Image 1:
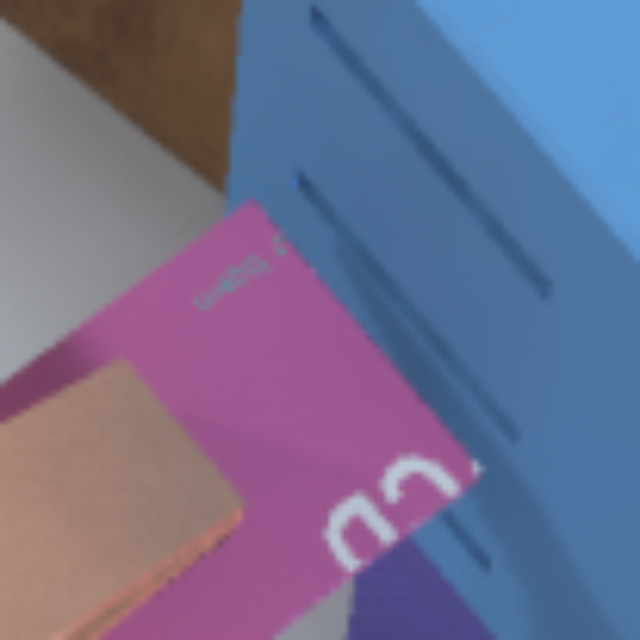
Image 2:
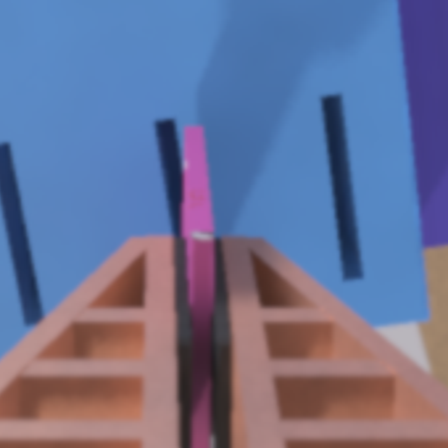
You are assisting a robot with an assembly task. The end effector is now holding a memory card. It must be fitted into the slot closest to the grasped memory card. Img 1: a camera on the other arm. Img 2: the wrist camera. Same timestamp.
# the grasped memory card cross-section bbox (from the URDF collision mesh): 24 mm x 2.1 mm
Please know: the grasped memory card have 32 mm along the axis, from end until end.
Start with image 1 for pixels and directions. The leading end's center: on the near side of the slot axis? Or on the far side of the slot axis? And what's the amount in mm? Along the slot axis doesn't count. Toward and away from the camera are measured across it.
Far side, 1.4 mm
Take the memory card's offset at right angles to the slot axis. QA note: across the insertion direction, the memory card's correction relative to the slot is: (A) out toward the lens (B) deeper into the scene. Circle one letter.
A
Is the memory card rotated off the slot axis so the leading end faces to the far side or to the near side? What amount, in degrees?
Far side, 1 degree
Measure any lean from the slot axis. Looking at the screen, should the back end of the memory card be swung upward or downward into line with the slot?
upward
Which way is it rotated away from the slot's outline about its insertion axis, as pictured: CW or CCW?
CW
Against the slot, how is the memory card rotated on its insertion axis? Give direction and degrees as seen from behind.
Clockwise 9°
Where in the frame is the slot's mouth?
(404, 304)
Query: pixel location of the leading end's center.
(365, 339)
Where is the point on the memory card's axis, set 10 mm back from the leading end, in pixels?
(252, 424)
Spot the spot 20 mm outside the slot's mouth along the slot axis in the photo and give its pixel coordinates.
(163, 463)
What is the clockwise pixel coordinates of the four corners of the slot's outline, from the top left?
(295, 163), (519, 430), (515, 448), (293, 182)
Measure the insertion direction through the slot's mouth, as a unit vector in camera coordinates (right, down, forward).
[0.80, -0.56, 0.22]
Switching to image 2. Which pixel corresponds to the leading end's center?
(192, 223)
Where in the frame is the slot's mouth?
(179, 213)
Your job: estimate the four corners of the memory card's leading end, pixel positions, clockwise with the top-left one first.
(184, 126), (202, 126), (200, 317), (183, 317)
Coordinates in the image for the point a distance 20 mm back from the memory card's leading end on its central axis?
(197, 299)
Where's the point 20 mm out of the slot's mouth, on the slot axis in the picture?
(184, 296)
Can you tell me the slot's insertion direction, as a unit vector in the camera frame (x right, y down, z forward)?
[-0.01, -0.28, 0.96]
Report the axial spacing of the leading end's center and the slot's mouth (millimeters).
3.1 mm
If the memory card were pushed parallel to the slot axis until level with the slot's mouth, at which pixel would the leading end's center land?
(191, 211)
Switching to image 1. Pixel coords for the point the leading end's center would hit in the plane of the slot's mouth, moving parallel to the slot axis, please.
(402, 315)
